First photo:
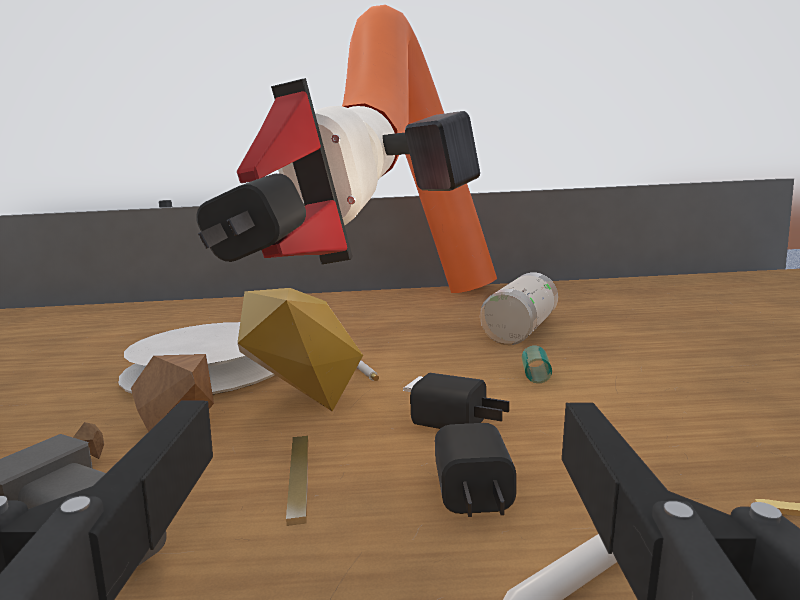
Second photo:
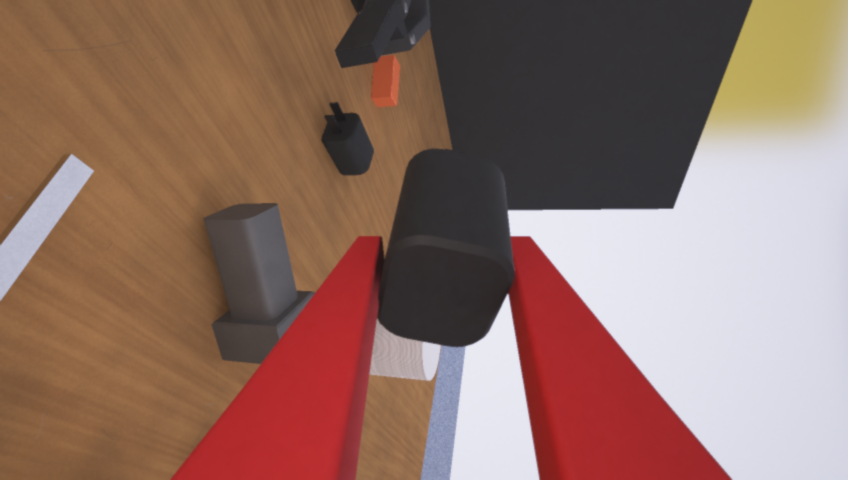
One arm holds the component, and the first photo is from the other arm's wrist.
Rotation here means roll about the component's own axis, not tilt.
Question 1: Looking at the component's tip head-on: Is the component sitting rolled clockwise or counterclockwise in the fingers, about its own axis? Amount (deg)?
12.2° counterclockwise
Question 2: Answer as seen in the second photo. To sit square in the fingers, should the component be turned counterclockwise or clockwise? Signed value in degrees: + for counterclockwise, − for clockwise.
12.2
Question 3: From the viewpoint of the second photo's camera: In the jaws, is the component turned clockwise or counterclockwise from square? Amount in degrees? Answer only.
12.2° clockwise
